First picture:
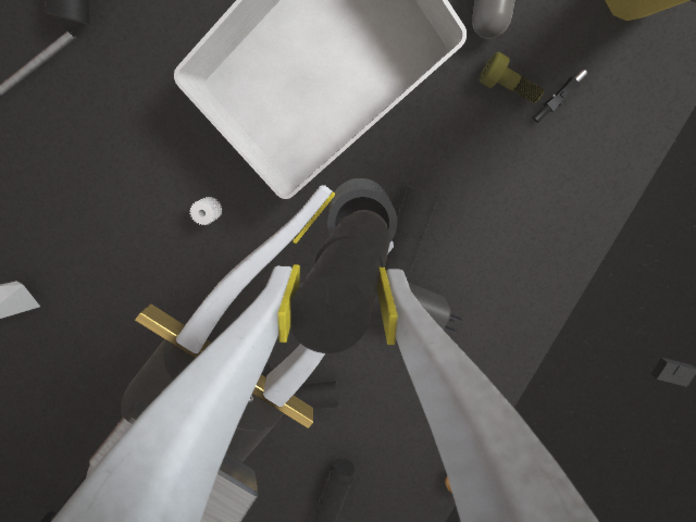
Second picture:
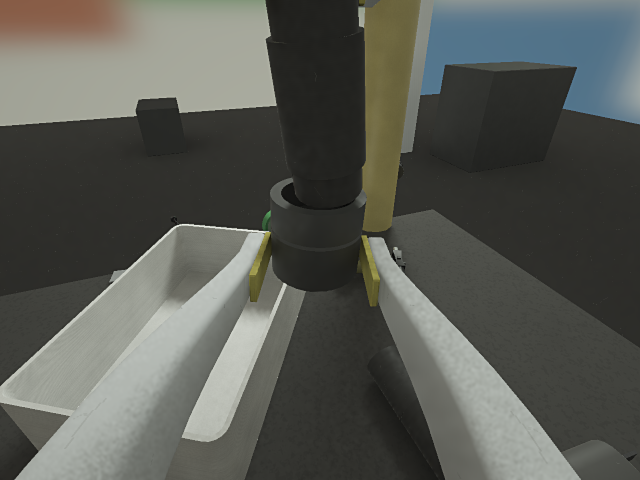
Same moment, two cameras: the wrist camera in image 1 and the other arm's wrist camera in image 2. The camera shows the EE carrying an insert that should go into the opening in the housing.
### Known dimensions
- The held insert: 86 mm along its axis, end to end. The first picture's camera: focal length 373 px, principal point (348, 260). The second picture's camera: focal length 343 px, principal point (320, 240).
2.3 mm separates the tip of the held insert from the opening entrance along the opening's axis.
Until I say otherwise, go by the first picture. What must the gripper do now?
Swing the insert's rear end 10 degrees right and 2 degrees to the far side, pivoting on its tip. Move the insert 4.2 mm to the near side. Then push it straight in.

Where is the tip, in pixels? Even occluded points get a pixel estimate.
(364, 232)

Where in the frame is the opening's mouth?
(362, 223)

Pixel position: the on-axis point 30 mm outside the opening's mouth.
(365, 243)

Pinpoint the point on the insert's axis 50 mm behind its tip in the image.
(348, 270)

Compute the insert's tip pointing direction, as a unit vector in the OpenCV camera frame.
[0.17, -0.36, 0.92]

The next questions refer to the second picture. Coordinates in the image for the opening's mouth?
(318, 193)

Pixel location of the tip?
(328, 190)

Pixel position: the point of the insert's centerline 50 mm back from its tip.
(314, 30)

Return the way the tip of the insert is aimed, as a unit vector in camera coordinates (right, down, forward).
[0.09, 0.78, 0.62]

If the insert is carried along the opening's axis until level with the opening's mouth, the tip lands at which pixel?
(328, 196)

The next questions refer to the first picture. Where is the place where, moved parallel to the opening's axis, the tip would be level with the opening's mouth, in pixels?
(364, 231)

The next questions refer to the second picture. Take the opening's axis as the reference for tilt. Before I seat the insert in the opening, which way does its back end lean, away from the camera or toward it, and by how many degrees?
Toward the camera, by 7 degrees.
